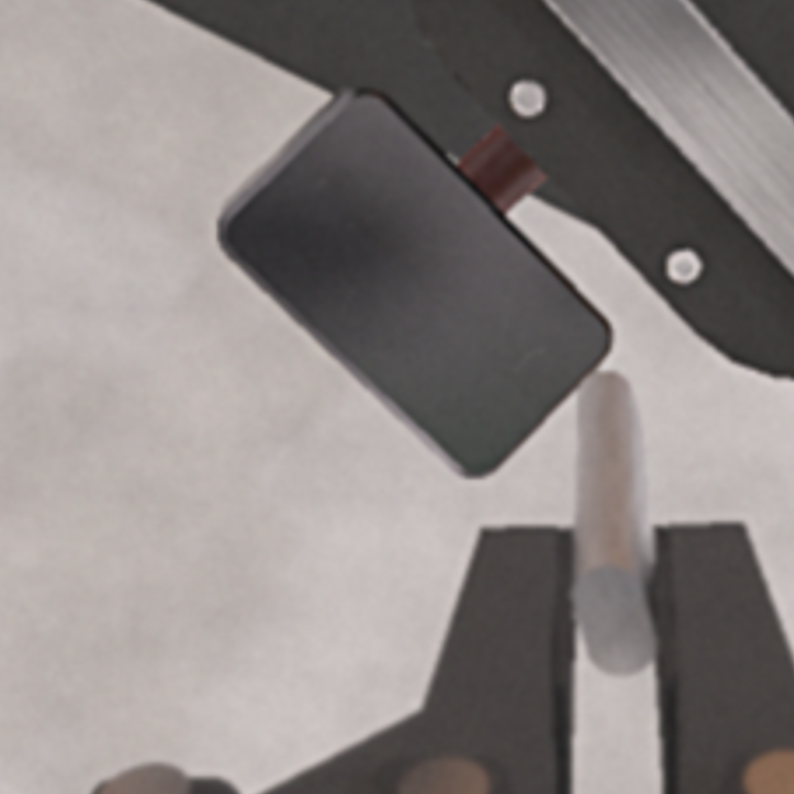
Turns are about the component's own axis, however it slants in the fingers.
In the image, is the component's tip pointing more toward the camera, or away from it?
Away

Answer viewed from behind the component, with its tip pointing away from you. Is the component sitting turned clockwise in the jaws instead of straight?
No

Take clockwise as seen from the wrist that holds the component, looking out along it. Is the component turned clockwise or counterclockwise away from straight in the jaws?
Counterclockwise

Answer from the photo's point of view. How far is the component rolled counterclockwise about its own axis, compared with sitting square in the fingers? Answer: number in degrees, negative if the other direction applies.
12
